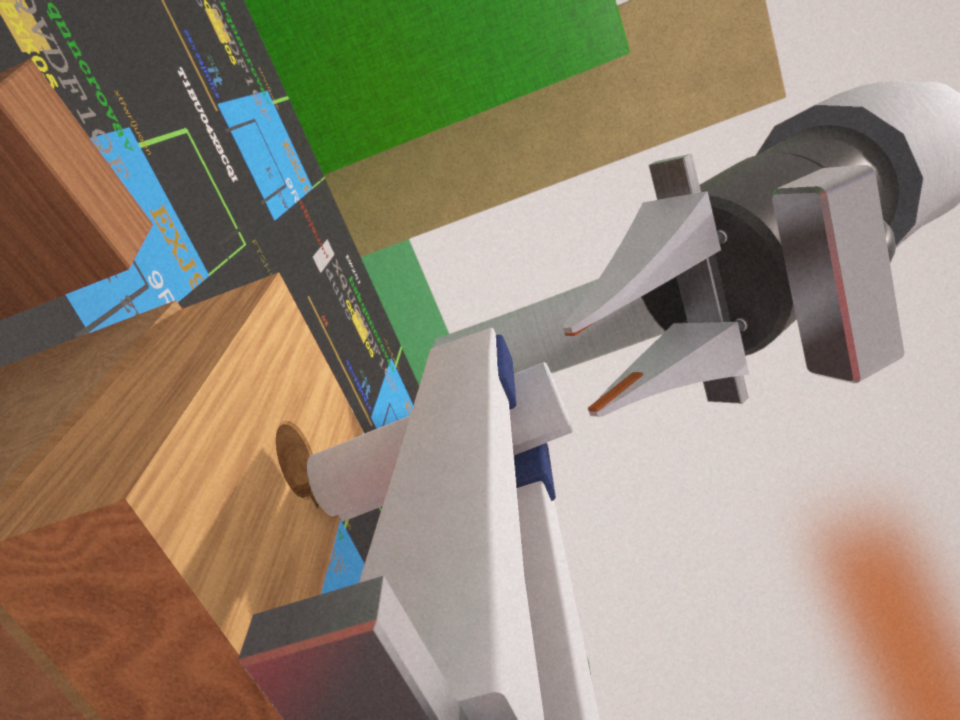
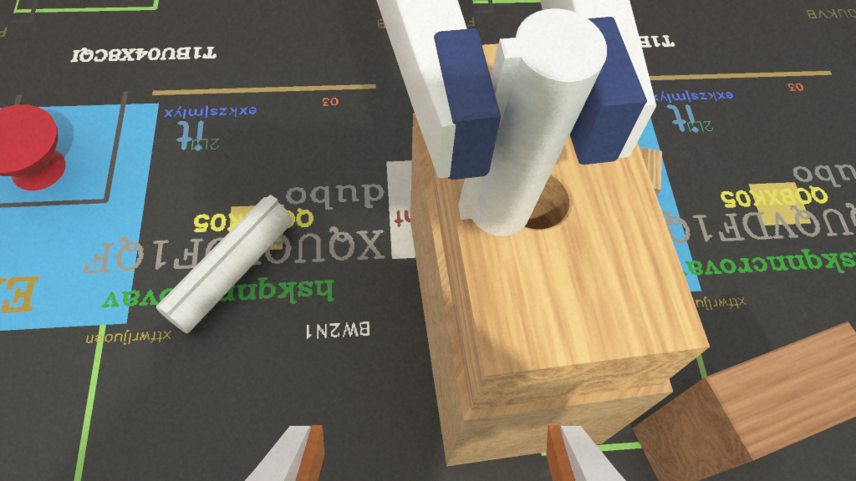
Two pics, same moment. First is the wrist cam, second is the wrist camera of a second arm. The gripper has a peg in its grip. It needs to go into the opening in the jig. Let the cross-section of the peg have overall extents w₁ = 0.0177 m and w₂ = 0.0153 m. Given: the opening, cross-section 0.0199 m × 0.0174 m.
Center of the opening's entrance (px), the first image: (297, 459)
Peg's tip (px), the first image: (321, 485)
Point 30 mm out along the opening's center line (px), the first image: (419, 419)
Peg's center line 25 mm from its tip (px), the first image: (418, 447)
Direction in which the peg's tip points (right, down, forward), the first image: [-0.92, 0.37, 0.11]
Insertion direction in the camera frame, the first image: [-0.93, 0.32, 0.16]
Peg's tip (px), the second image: (499, 209)
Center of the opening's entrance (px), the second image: (535, 197)
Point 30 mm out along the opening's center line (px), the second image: (561, 122)
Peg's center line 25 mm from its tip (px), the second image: (519, 155)
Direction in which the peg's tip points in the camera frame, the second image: [-0.08, 0.40, 0.91]
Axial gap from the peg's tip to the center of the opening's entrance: 1 mm
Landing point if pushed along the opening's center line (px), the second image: (498, 210)
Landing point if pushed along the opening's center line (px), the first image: (319, 486)

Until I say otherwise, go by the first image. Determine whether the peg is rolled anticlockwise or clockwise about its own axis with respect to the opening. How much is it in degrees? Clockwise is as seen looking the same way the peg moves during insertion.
1° anticlockwise

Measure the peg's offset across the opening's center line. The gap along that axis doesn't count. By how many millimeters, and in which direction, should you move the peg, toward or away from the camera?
7 mm toward the camera

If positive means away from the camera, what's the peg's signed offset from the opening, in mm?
+7 mm

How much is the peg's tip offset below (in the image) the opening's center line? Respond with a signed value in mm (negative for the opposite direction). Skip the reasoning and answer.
7

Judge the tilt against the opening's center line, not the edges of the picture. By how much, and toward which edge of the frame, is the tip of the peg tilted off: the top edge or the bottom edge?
3° toward the bottom edge

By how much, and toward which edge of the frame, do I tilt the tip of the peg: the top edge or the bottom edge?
3° toward the top edge

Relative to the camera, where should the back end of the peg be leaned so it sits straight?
Toward the camera

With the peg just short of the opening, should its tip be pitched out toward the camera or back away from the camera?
Back away from the camera

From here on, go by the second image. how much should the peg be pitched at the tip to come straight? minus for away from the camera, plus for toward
+3°

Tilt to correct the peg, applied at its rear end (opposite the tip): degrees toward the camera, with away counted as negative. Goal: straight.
-3°
